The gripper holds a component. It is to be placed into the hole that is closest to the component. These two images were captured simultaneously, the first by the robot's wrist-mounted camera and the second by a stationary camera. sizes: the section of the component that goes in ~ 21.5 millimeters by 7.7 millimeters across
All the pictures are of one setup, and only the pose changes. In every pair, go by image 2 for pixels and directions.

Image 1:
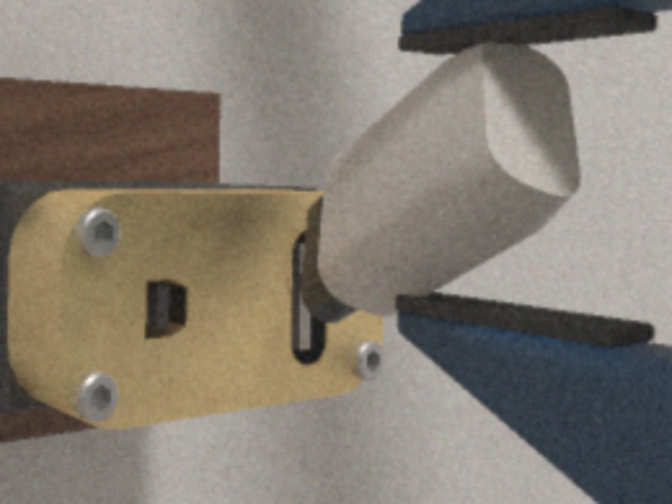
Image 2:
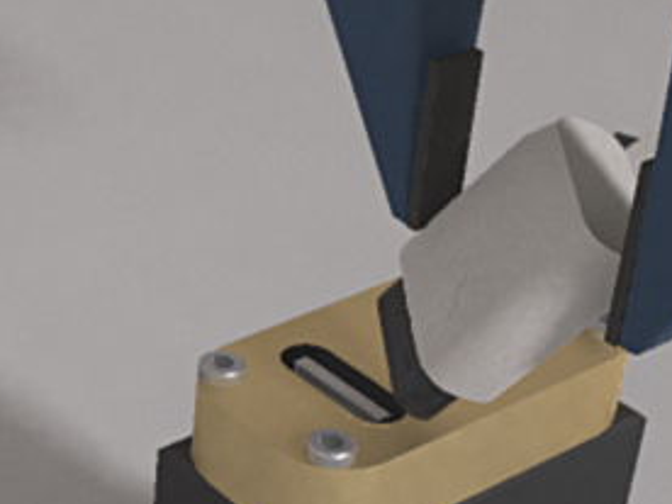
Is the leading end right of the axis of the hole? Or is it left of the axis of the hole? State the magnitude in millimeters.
right, 8 mm
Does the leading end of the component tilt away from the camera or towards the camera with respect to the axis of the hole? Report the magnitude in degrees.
away, 13.1°
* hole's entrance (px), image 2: (342, 382)
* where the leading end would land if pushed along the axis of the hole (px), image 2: (399, 396)
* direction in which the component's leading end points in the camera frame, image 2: [-0.44, 0.57, 0.69]

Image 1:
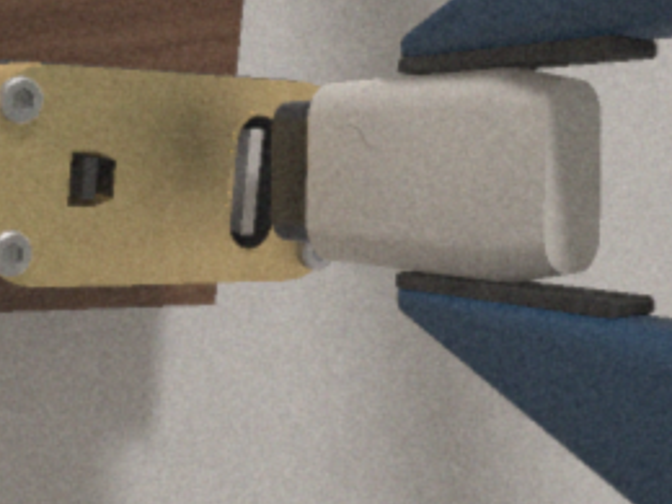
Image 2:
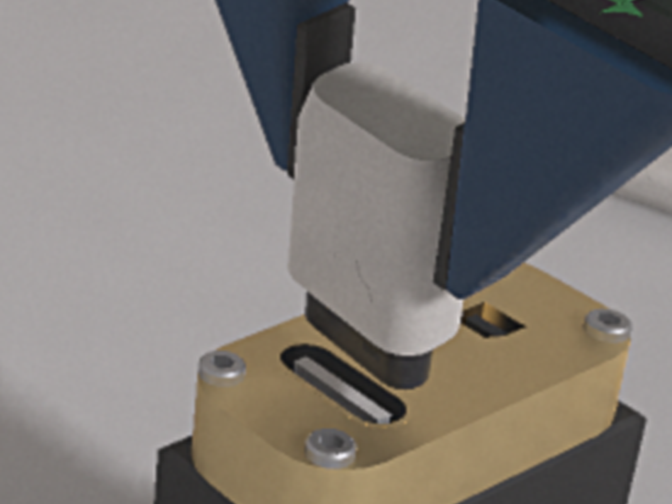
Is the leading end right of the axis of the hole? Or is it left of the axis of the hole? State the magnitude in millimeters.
right, 3 mm
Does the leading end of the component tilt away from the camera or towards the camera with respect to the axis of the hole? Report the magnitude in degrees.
away, 10.7°
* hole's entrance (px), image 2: (342, 382)
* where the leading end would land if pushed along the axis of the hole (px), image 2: (359, 391)
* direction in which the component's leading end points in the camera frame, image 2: [0.06, 0.77, 0.63]

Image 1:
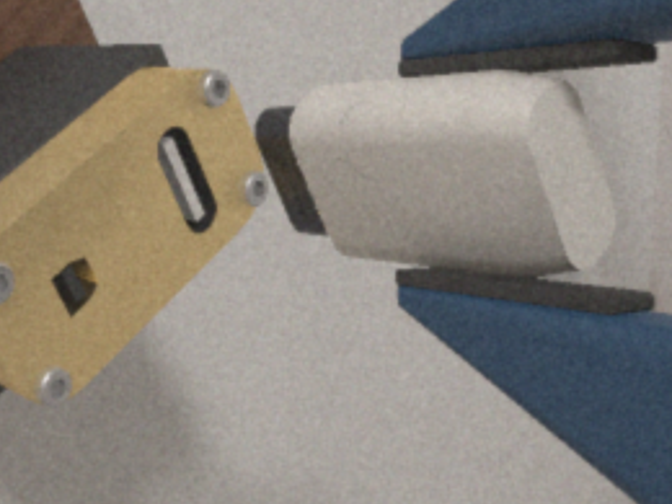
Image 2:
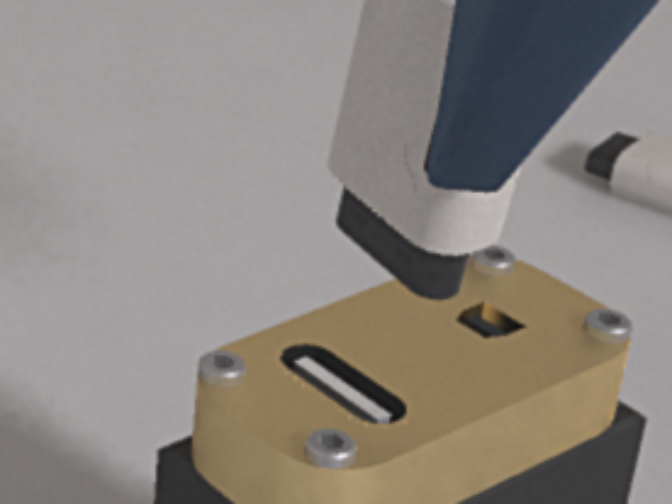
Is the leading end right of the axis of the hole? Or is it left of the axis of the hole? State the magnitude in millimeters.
right, 5 mm
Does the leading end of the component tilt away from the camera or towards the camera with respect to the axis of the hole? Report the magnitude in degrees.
away, 4.6°
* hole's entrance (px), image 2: (342, 382)
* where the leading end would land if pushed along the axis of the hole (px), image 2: (375, 401)
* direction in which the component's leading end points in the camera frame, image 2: [-0.07, 0.82, 0.57]
